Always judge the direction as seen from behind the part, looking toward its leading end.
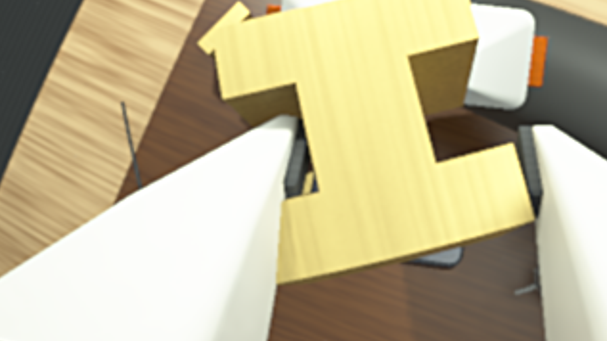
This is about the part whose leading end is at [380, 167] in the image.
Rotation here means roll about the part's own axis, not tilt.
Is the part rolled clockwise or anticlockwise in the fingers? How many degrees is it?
anticlockwise, 17 degrees

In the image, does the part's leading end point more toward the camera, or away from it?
away
